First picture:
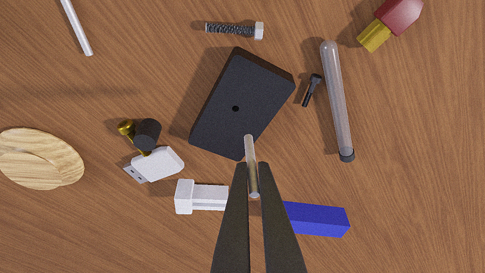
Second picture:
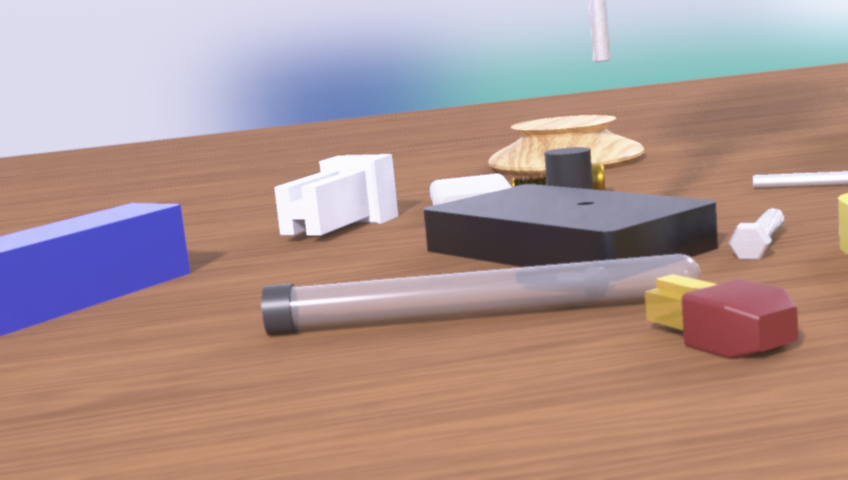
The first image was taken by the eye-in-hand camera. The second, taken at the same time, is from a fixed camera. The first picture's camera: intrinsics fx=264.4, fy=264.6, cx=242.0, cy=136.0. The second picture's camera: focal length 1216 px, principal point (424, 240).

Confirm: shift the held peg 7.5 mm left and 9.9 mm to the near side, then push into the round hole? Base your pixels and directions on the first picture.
Not yet. That move goes the wrong way. Tilt the held peg's tail end 2 degrees left, pivoting on its leading end. Shift the held peg 7.5 mm left and 9.9 mm to the far side. Then slide it straight in.
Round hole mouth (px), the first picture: (235, 108)
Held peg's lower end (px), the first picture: (248, 137)
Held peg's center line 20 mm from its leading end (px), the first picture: (251, 163)
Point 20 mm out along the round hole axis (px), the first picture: (235, 126)
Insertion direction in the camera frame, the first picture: [-0.01, -0.65, 0.76]
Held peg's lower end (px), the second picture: (602, 60)
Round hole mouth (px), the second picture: (585, 203)
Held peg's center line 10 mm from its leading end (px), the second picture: (599, 24)
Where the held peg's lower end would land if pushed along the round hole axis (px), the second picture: (612, 207)
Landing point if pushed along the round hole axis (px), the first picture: (246, 96)
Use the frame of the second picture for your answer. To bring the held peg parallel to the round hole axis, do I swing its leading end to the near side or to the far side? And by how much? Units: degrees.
2 degrees to the near side
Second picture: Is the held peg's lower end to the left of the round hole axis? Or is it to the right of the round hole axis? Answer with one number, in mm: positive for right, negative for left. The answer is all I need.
7.5
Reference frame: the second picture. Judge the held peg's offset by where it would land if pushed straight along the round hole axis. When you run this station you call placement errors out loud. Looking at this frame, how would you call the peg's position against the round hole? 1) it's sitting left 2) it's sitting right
2
